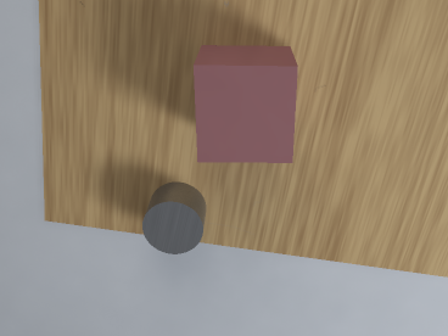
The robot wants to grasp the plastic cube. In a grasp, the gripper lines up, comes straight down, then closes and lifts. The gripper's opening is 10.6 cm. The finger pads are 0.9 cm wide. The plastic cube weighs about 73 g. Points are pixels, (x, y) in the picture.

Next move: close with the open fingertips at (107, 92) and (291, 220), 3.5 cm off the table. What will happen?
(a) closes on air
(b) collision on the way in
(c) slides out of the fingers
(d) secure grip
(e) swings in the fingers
c
